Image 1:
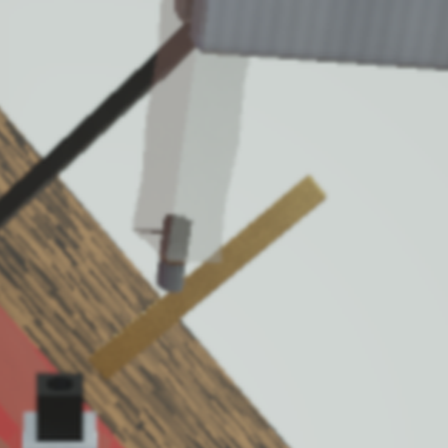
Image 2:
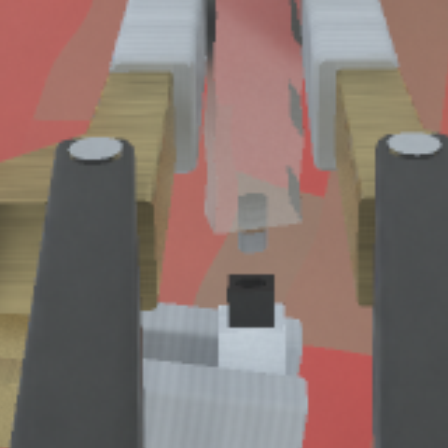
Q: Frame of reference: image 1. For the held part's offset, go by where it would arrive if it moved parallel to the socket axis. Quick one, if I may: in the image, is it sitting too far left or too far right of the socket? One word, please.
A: right

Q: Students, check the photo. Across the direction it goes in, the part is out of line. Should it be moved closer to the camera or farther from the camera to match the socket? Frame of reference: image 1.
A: Closer

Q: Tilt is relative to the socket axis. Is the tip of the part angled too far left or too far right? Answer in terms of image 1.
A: Too far left
